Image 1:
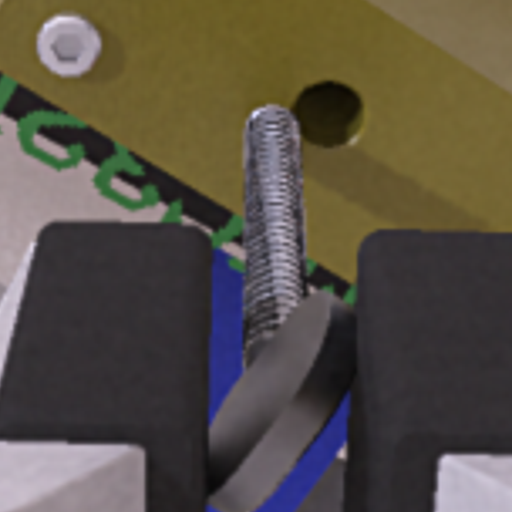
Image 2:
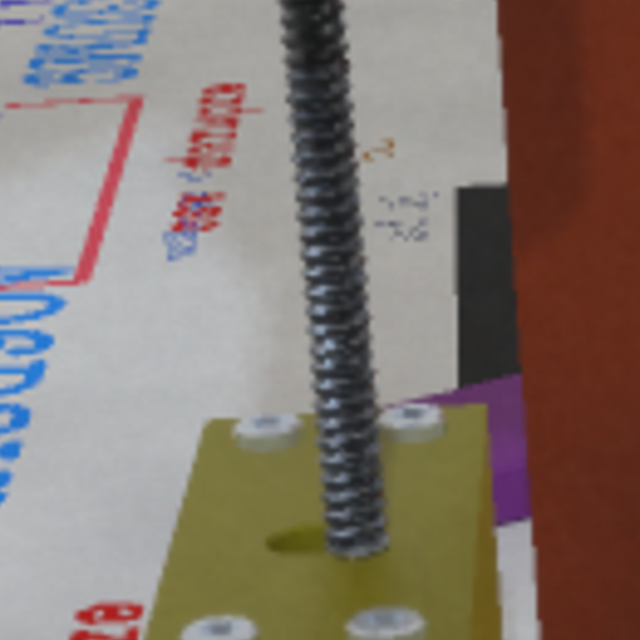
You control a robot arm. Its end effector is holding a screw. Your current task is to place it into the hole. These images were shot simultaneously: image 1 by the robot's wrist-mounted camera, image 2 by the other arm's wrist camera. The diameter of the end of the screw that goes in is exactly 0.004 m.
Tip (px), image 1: x=272, y=129
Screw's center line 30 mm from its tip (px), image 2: x=316, y=56
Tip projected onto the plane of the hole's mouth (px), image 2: x=358, y=552
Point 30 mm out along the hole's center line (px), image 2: x=267, y=51
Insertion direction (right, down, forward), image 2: [0.07, 0.93, 0.37]
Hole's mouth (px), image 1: x=328, y=116
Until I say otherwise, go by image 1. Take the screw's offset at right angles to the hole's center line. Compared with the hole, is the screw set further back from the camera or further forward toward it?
Further back
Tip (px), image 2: x=357, y=549
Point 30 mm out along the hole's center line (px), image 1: x=348, y=309
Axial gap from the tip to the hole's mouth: 0.2 mm
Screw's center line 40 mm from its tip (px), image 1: x=279, y=416
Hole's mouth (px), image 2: x=310, y=539
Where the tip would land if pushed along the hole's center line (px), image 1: x=272, y=128
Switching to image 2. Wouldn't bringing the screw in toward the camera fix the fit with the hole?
No
